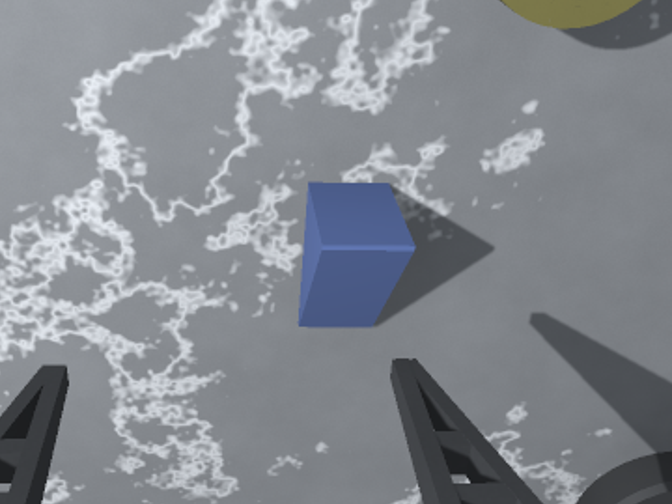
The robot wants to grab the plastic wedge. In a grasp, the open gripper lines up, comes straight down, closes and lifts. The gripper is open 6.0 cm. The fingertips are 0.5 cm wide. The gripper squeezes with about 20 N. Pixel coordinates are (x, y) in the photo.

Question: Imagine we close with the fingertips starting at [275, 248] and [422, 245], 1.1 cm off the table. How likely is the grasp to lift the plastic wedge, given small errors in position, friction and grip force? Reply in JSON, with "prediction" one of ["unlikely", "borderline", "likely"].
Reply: {"prediction": "likely"}
